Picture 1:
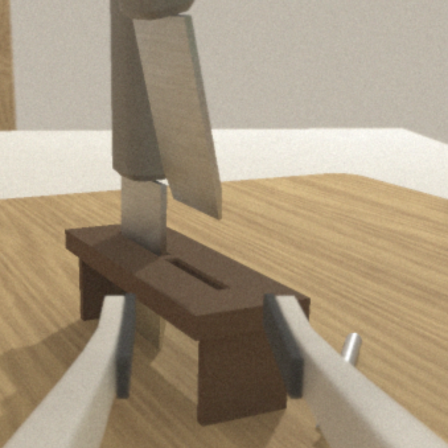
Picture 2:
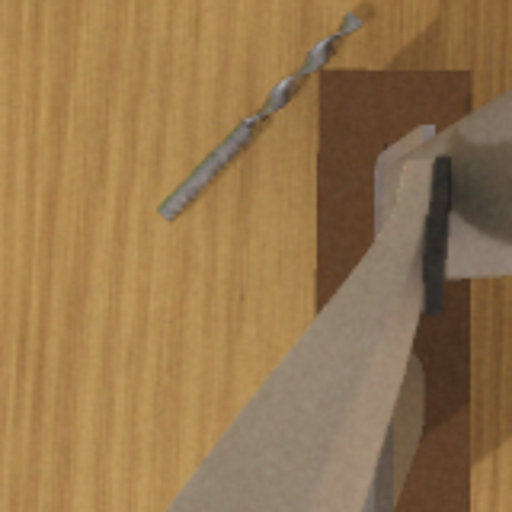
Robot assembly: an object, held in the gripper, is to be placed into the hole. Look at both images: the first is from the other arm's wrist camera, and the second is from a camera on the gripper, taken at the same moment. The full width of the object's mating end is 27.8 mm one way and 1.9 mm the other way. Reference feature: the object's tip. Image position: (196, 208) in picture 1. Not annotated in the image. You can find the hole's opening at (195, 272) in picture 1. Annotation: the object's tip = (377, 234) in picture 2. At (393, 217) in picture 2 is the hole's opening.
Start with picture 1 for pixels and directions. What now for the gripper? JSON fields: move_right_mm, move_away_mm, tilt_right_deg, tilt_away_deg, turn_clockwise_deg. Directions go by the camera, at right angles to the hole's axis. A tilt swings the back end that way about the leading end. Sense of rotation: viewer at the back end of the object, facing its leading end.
{"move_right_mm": 0.1, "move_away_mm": -4.2, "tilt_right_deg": 11, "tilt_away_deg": 8, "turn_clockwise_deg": 1}
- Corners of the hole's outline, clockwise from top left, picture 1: (166, 259), (176, 258), (228, 287), (218, 289)
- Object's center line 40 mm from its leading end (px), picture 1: (166, 49)
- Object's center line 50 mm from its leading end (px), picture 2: (431, 216)
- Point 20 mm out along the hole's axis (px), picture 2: (386, 213)
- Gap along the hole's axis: 15.8 mm
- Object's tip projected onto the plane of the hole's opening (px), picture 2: (383, 236)
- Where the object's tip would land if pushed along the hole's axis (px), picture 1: (195, 268)
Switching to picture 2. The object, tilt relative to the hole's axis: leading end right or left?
Left
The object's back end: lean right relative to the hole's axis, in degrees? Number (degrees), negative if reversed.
14
